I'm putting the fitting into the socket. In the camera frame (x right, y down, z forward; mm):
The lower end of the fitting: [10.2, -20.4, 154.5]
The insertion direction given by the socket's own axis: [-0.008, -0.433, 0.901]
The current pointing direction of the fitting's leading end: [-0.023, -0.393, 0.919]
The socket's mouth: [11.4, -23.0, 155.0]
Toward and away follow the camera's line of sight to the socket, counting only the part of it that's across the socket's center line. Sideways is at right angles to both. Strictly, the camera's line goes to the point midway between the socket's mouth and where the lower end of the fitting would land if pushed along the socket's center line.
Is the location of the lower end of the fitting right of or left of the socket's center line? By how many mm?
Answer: 1.7 mm left
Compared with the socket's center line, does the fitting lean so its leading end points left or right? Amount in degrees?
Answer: 1 degree left
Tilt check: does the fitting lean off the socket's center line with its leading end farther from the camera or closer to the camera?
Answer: farther
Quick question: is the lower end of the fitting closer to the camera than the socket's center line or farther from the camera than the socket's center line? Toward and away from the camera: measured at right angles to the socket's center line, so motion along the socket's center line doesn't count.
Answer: farther
